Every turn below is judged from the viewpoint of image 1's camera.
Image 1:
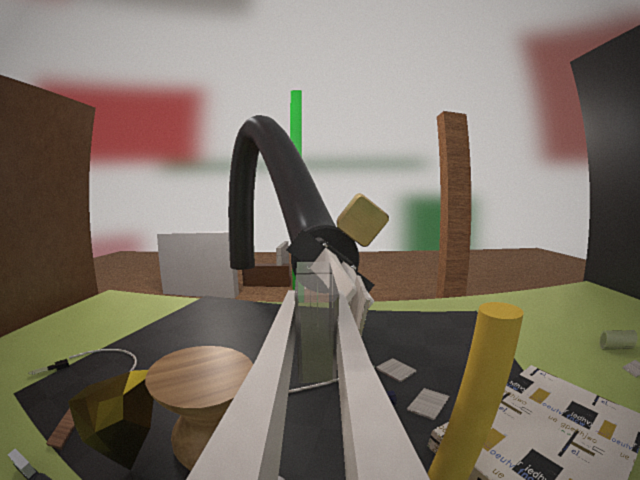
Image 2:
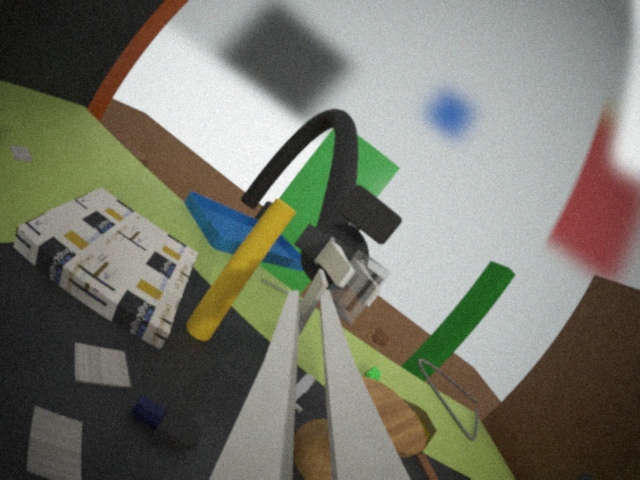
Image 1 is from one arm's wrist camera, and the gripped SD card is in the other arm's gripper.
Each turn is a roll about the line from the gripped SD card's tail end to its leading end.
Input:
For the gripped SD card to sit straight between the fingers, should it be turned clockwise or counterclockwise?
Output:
Clockwise
